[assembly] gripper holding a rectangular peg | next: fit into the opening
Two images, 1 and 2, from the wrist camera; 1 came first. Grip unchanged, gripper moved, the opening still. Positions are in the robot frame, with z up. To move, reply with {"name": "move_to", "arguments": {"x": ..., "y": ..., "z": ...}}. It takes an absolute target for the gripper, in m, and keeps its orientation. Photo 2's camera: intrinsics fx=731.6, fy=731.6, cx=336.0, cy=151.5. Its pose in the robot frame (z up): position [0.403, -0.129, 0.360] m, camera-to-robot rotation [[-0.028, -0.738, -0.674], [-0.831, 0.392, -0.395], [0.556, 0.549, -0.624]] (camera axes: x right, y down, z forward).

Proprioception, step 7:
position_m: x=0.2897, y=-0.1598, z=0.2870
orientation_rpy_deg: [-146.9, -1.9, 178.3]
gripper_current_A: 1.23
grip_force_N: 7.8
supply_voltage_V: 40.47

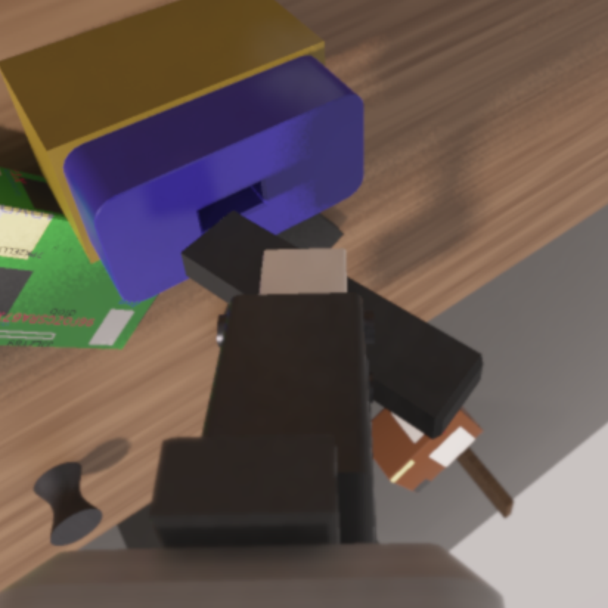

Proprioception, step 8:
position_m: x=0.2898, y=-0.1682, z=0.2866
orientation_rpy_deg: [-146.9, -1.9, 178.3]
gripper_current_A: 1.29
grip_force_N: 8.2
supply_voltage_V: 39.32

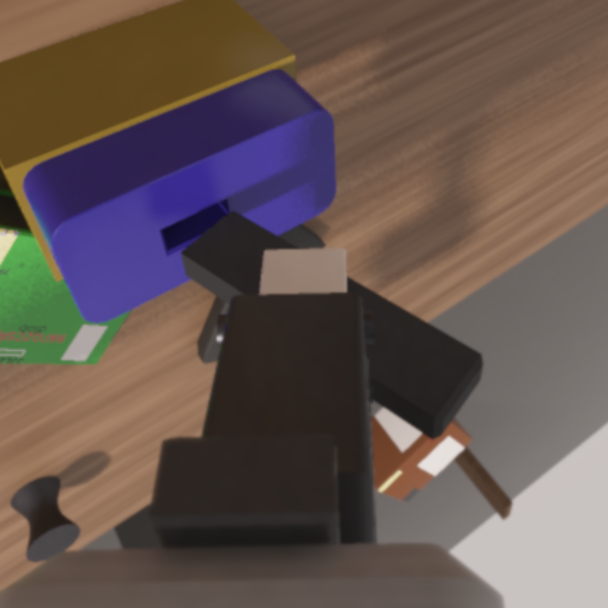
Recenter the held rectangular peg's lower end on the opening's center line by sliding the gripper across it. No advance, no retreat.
{"name": "move_to", "arguments": {"x": 0.2887, "y": -0.1690, "z": 0.2866}}
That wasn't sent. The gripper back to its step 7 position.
{"name": "move_to", "arguments": {"x": 0.2897, "y": -0.1598, "z": 0.2870}}
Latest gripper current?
1.29 A
